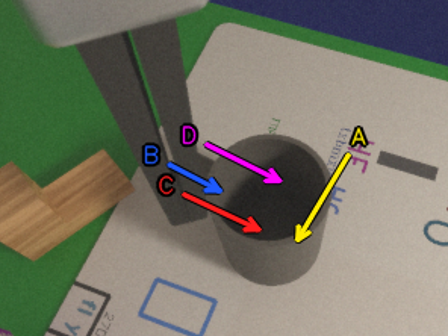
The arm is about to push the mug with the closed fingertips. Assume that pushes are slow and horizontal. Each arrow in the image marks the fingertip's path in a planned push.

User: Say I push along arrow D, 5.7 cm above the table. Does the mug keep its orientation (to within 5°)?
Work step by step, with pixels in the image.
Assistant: The push goes from (206, 144) to (279, 180).
In the image, it goes mostly right.
The center of mass is at (263, 215). Projected to the push's height, it's at (261, 200).
The push's line passes above the center of mass.
Pushing right, above the center of mass, turns it clockwise.
Answer: No
